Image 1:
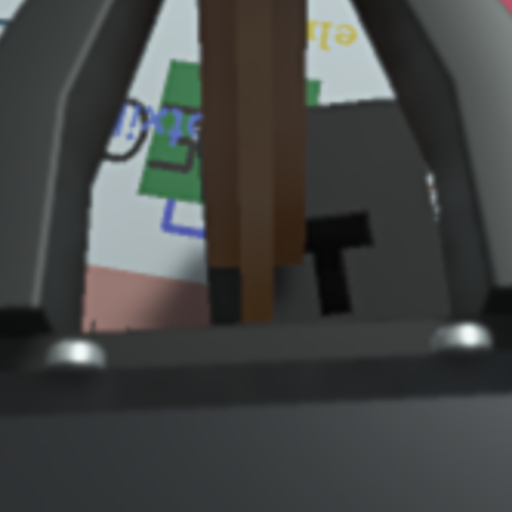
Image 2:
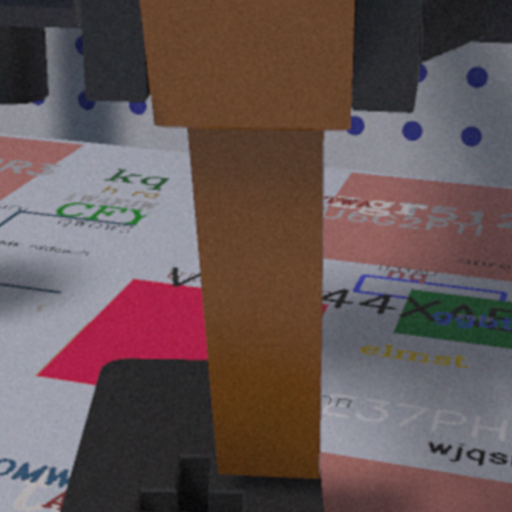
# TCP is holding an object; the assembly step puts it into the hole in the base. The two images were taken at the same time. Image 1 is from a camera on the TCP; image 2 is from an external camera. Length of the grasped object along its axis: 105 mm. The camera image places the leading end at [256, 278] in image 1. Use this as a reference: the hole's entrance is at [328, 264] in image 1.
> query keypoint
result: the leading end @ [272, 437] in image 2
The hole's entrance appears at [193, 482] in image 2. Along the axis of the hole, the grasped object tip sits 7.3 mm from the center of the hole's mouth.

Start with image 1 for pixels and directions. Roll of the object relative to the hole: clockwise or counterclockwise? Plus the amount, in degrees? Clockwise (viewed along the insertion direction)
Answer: Clockwise, 4 deg
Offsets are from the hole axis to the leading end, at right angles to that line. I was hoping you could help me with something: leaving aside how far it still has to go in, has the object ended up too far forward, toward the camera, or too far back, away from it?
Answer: forward
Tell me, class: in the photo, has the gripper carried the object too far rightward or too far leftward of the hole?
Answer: It has carried it too far leftward.
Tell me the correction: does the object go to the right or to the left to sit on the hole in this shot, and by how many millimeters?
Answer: To the right, 13.1 millimeters
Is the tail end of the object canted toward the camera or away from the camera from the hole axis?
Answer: Away
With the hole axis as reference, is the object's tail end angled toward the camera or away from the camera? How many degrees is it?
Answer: Away, 19 deg
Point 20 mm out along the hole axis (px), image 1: [332, 219]
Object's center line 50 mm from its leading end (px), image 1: [253, 56]
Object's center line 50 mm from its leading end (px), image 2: [264, 215]
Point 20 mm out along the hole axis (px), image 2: [192, 382]
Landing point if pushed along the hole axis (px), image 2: [271, 472]
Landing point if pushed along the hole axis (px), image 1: [257, 293]
